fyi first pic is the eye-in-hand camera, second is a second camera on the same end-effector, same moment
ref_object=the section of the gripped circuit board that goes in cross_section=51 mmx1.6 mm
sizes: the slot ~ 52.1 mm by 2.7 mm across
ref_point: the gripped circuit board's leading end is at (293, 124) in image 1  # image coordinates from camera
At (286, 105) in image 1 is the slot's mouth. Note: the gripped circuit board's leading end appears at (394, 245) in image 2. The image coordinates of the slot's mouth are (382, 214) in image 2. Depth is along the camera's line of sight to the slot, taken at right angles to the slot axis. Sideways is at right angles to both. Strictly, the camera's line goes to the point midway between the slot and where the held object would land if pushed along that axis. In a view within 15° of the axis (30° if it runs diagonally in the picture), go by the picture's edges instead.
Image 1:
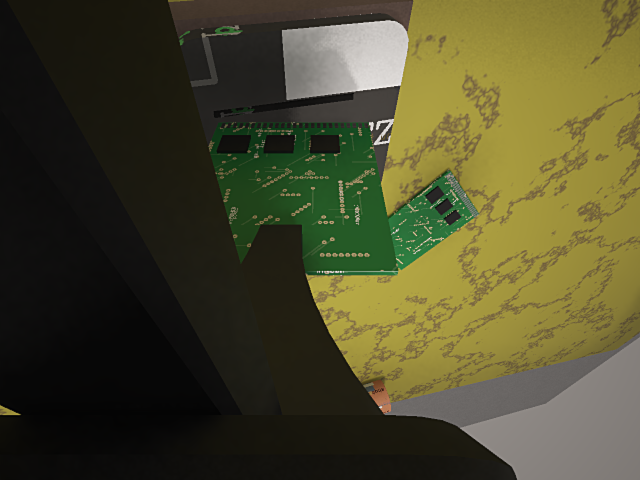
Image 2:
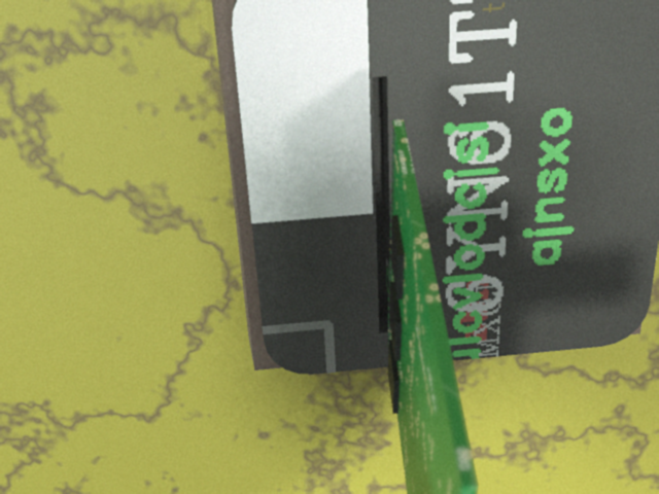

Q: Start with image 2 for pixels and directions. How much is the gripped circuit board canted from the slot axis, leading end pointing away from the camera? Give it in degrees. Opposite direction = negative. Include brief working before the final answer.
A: Leading end at (394, 245)
30 mm back along its center line: (415, 381)
If it were straight, that would be at (429, 337)
The difference has a component of 40.6 px away from the camera
At about 5.78 px/mm, that's 40.6 / 5.78 = 7.0 mm
Its rear end leans asin(7.0 / 30) = 13° that way, so its leading end points toward the camera
Final answer: -13
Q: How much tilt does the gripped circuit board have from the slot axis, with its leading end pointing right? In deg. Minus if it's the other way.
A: 8
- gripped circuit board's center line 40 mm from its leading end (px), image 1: (285, 200)
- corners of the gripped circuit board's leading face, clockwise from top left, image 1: (220, 122), (366, 122), (366, 126), (221, 126)
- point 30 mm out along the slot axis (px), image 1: (305, 153)
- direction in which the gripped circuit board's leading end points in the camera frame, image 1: [0.00, -0.73, 0.68]
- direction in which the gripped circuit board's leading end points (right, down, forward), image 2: [-0.04, -0.66, 0.75]
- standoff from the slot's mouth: 13.2 mm
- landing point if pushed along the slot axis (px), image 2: (382, 214)
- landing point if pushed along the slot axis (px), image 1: (285, 105)
